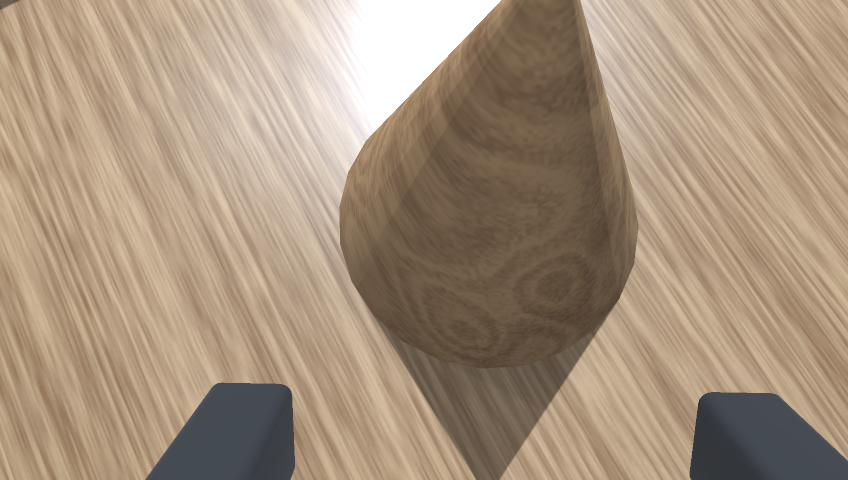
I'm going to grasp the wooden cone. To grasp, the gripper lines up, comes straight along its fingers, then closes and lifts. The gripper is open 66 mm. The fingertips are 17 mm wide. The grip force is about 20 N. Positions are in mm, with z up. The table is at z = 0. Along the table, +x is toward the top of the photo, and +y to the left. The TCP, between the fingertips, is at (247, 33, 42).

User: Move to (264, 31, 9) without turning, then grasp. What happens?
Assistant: It slips out as the fingers close.

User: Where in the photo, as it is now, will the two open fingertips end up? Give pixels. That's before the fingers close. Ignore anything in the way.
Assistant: (338, 350) and (636, 356)

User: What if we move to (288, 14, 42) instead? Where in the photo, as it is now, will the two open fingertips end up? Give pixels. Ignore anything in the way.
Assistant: (410, 194) and (772, 199)

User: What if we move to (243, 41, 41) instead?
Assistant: (250, 455) and (649, 464)

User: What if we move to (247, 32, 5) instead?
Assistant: (335, 428) and (634, 434)

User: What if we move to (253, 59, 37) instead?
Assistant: (157, 392) and (530, 399)

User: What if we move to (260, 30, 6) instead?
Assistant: (345, 367) and (638, 373)
